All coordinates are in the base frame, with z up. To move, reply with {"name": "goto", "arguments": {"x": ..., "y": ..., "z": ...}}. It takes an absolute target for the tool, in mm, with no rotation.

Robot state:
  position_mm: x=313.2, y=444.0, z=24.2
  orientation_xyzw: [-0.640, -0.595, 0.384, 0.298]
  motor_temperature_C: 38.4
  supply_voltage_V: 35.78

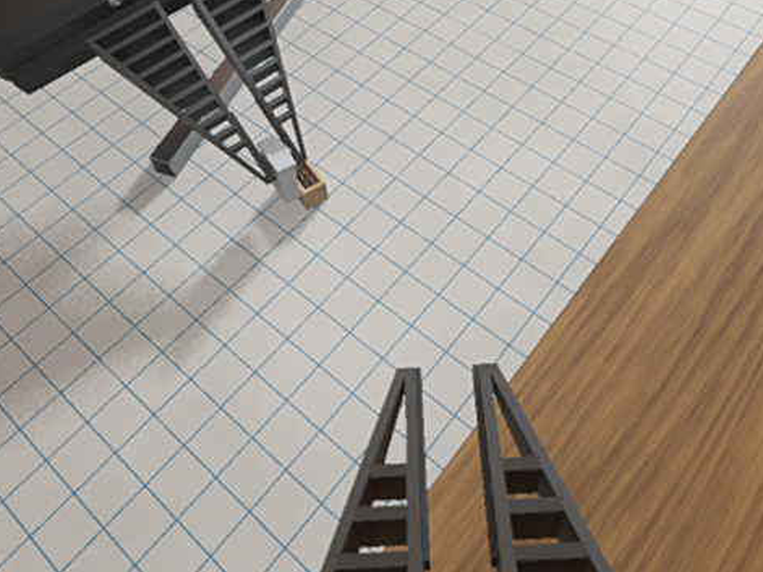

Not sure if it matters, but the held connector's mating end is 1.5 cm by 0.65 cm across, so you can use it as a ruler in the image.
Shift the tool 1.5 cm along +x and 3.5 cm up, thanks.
{"name": "goto", "arguments": {"x": 328.2, "y": 444.0, "z": 59.2}}

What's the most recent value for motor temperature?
38.4 C

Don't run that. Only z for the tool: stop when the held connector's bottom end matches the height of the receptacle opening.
{"name": "goto", "arguments": {"x": 313.2, "y": 444.0, "z": 23.5}}
